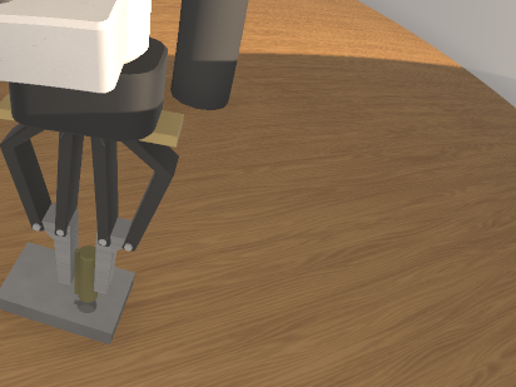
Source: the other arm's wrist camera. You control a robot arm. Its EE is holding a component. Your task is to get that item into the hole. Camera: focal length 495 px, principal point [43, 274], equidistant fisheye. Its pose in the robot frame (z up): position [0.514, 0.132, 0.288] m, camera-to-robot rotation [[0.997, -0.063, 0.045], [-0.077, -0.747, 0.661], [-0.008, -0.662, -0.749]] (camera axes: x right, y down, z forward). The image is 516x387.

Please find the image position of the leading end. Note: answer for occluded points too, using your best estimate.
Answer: [87, 295]
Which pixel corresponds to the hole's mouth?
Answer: [87, 304]
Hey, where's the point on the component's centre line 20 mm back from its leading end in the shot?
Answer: [88, 276]
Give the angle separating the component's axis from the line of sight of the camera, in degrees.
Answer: 40 degrees
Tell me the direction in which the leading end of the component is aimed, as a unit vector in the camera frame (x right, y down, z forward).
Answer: [0.05, 0.67, 0.74]
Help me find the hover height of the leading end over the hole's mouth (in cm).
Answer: 0.8 cm
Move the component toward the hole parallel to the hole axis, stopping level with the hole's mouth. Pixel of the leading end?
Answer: [87, 303]
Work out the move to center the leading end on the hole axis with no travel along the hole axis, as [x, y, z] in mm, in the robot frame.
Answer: [-0.3, -1.4, 0.0]
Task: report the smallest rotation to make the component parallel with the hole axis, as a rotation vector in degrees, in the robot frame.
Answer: [1, 2, 0]
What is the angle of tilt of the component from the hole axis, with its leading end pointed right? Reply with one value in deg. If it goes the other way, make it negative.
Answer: 2
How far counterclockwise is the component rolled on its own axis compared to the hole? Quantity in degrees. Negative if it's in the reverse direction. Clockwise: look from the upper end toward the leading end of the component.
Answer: 2
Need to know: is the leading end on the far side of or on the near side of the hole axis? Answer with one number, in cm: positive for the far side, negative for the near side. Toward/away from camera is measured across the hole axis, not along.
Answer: 0.1
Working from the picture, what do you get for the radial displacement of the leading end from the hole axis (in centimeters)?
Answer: 0.1 cm
